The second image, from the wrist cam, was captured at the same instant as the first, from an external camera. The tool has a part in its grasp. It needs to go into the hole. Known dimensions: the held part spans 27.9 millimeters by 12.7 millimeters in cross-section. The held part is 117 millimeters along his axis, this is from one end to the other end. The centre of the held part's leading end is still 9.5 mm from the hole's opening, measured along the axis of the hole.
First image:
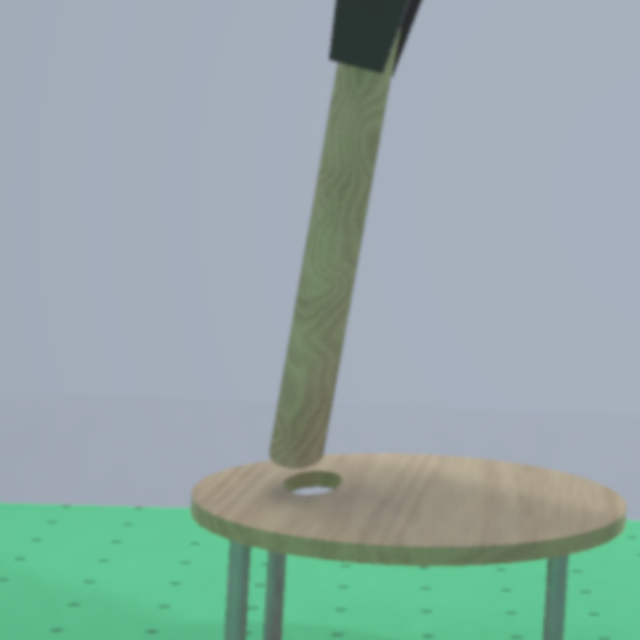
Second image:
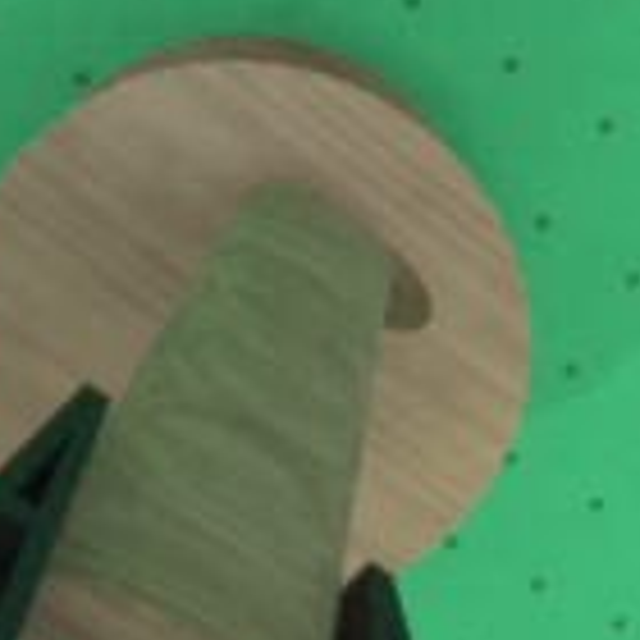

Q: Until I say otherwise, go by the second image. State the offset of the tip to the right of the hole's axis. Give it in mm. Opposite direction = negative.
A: -6.1
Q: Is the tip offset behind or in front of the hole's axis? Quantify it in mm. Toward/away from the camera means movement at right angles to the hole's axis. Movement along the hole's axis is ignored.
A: in front, 10.5 mm
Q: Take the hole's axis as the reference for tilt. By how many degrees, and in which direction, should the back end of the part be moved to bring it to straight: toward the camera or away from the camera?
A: 2°, toward the camera
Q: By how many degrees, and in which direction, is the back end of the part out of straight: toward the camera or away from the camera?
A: 2°, away from the camera
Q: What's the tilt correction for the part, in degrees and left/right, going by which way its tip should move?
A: 8° left
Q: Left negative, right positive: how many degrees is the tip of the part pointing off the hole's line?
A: 8°
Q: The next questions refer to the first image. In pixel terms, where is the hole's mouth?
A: (312, 482)
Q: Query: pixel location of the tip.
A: (296, 452)
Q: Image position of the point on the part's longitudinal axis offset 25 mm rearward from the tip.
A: (314, 351)
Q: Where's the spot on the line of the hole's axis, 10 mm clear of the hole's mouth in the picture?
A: (315, 442)
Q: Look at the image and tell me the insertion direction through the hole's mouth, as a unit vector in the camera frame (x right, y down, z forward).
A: [-0.06, 1.00, 0.03]
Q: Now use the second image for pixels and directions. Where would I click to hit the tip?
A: (319, 237)
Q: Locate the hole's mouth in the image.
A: (362, 275)
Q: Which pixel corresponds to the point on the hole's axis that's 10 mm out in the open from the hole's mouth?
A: (366, 292)
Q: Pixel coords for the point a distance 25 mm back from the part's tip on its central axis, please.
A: (300, 288)
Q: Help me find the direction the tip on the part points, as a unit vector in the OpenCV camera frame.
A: [0.01, -0.24, 0.97]
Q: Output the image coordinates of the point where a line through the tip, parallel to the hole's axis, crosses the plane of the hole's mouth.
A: (317, 223)
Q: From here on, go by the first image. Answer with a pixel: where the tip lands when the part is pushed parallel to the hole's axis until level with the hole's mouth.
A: (294, 491)
